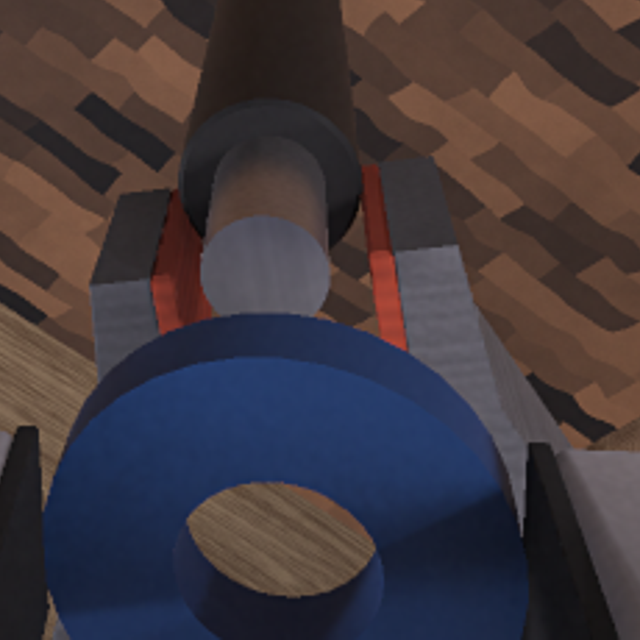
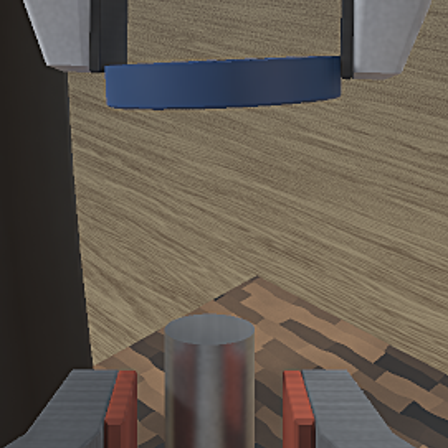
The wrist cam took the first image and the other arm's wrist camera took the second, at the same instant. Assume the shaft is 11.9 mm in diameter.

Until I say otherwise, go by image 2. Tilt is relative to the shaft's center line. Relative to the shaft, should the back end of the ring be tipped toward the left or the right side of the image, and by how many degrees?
Toward the right side, 3 degrees
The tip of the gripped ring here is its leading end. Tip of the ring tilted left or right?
Right
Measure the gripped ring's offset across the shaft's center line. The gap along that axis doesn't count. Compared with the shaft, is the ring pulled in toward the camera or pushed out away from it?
Pulled in
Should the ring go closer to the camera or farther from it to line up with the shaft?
Farther
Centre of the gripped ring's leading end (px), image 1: (281, 513)
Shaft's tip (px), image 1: (264, 275)
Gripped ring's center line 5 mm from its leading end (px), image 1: (277, 570)
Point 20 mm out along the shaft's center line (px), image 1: (257, 411)
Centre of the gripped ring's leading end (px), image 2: (223, 100)
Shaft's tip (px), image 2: (209, 328)
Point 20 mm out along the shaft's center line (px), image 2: (209, 177)
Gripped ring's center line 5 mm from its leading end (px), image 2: (222, 62)
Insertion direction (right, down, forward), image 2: [0.00, 1.00, 0.01]
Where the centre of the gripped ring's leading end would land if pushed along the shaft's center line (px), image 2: (223, 330)
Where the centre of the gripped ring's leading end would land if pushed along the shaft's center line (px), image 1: (286, 280)
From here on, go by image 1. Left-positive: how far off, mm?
-2 mm
